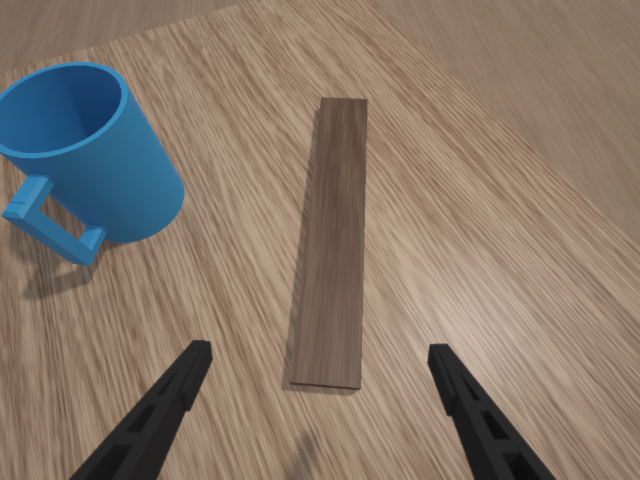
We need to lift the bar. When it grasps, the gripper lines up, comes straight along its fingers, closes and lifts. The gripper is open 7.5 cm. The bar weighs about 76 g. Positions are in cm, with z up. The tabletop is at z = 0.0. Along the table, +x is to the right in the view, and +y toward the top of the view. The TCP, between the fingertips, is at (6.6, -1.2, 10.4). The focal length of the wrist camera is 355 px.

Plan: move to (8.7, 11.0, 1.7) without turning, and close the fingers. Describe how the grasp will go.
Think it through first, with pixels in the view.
Open fingertips: (298, 201) and (402, 201)
Their height above the table: 1.7 cm
Way in: clear.
Between the pads: nothing. They close 0.1 cm to the side of it.
Answer: The fingers miss it, and close on air.
